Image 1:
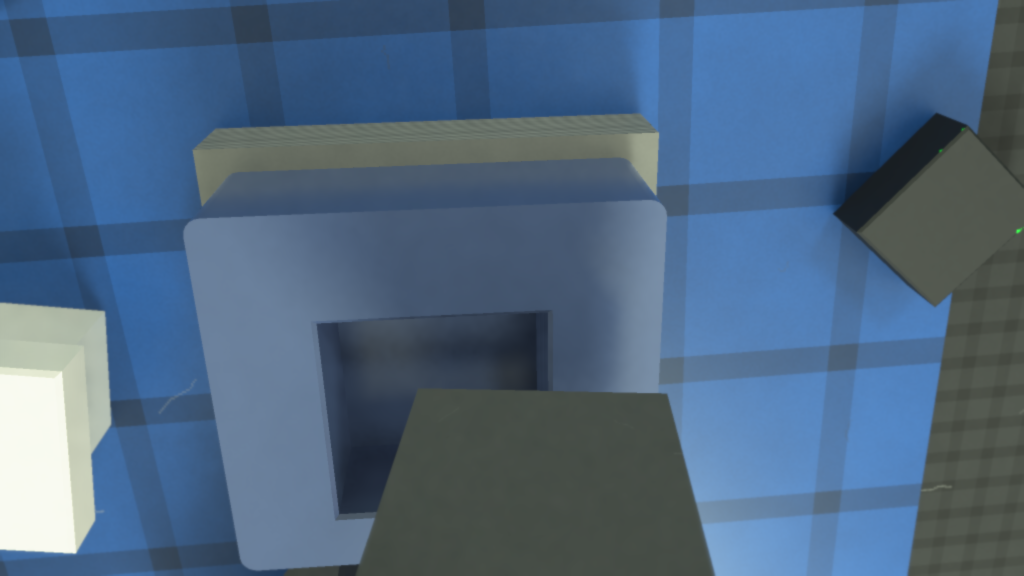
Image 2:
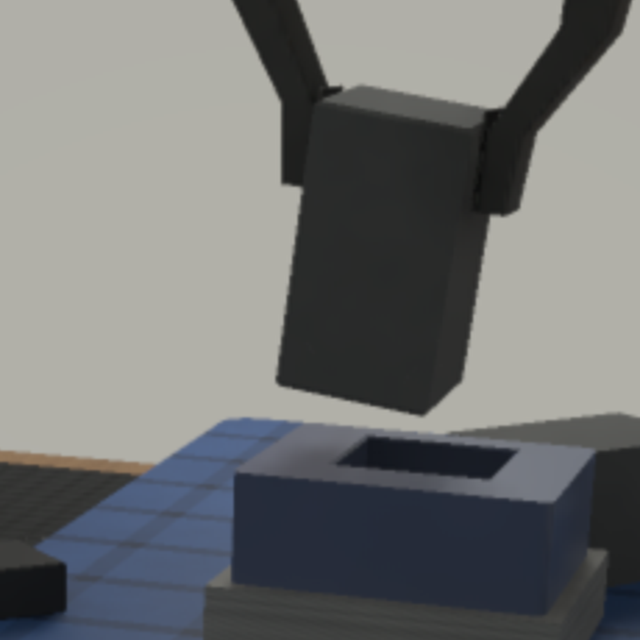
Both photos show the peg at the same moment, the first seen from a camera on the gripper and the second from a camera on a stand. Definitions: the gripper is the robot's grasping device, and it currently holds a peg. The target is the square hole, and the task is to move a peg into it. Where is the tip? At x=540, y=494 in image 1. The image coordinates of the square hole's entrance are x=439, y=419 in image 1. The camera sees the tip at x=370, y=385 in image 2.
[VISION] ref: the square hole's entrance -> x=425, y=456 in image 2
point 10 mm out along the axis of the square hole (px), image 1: x=438, y=449
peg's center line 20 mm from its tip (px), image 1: x=538, y=566
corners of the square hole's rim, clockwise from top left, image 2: x=331, y=464, x=367, y=436, x=516, y=449, x=488, y=479
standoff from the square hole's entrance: 17 mm
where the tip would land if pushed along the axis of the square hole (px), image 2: x=367, y=446
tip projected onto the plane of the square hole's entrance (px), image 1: x=532, y=442
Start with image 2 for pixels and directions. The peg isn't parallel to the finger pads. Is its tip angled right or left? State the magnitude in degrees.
left, 3°
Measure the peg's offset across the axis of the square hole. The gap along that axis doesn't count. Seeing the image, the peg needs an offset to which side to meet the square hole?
The right
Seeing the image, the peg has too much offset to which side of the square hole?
The left
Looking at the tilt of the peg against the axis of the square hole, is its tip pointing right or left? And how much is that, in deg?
left, 6°
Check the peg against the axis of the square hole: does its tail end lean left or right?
right
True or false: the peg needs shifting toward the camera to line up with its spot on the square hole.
True
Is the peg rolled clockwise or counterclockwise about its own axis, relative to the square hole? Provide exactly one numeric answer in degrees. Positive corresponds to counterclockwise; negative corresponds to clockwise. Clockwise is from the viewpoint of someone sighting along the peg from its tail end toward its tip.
-1
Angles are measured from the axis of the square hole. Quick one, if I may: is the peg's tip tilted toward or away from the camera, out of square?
Away
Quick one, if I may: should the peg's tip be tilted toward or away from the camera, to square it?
Toward
